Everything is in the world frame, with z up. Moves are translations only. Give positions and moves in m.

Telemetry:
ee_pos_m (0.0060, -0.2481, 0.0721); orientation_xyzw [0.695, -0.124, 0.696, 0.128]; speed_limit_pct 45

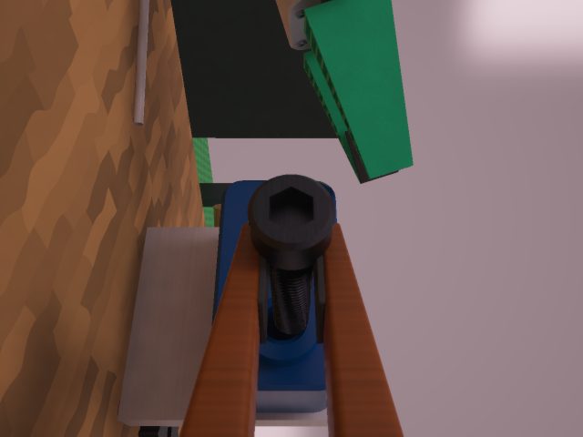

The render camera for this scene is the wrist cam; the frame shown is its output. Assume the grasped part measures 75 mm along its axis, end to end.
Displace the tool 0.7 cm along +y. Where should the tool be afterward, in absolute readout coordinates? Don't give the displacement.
(0.0060, -0.2411, 0.0721)
